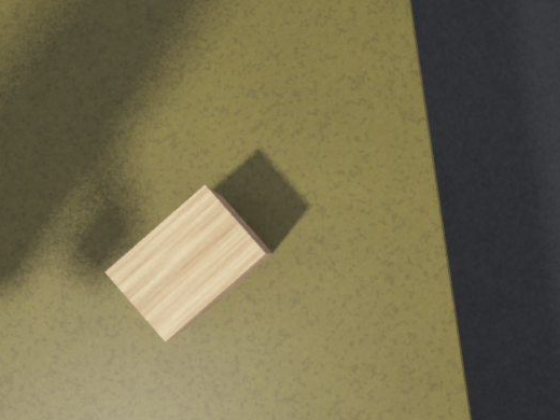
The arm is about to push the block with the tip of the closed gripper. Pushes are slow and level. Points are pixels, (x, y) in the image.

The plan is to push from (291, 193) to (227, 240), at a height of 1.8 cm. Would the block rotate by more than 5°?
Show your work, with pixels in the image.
In the image, it goes mostly left.
The center of mass is at (196, 262).
The push's line passes through the center of mass.
Pushing left, through the center of mass, slides it with almost no turn.
Answer: No
